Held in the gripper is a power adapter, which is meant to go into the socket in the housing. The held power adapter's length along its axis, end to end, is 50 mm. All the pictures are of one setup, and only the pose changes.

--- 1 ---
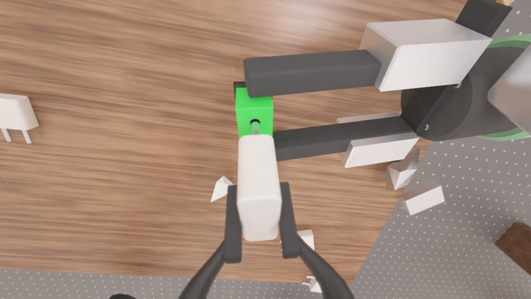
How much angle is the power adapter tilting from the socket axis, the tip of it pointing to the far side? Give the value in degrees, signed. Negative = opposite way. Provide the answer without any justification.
0
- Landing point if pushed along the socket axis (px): [255, 135]

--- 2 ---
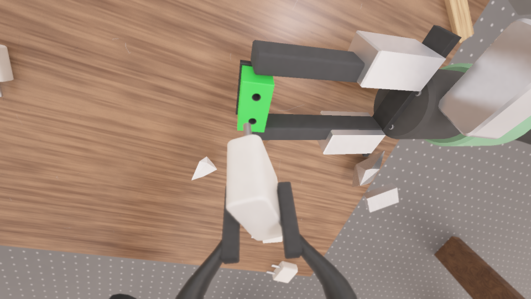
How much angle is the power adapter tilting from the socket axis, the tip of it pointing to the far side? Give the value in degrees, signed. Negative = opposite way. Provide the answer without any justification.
-1
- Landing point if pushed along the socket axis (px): [251, 109]

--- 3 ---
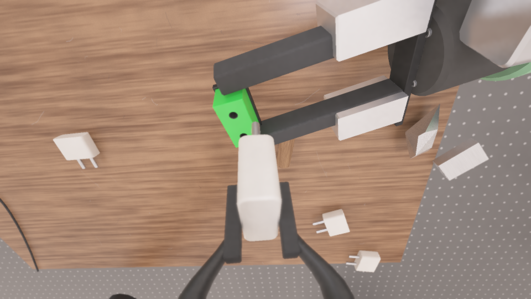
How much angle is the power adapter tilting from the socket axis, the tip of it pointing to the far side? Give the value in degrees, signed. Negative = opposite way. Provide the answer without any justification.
0
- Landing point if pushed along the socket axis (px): [254, 113]

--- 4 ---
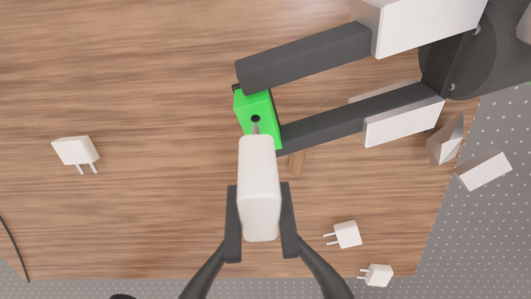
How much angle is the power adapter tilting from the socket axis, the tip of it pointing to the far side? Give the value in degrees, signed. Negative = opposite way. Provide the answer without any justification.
0
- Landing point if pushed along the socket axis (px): [255, 130]

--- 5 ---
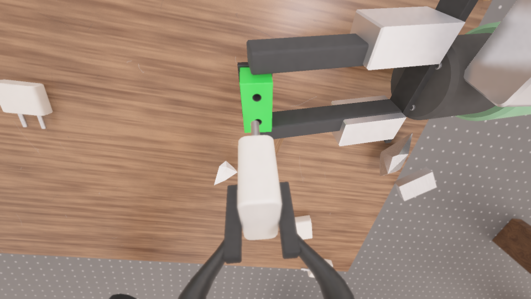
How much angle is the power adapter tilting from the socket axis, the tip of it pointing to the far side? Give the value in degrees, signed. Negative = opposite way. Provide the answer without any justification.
-3
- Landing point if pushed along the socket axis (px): [254, 109]

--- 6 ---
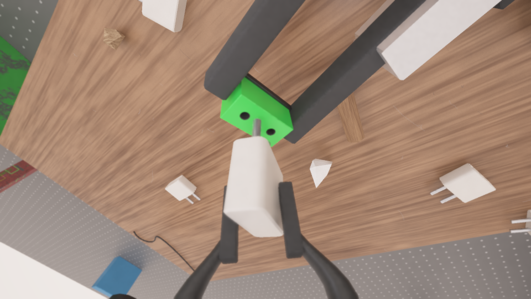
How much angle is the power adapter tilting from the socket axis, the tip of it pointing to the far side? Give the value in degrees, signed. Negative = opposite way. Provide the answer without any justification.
-8
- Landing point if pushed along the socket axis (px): [261, 124]

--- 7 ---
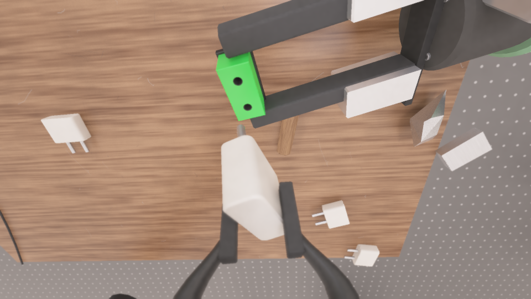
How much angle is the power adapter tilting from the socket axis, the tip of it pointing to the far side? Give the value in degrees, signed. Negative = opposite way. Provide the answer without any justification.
+1
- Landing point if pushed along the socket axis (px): [247, 108]

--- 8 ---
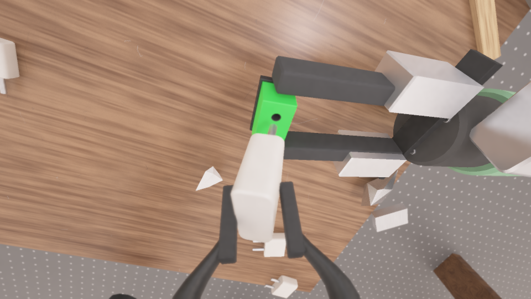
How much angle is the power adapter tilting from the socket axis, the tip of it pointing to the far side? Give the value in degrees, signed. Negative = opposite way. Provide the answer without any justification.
+3
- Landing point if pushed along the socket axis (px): [272, 129]
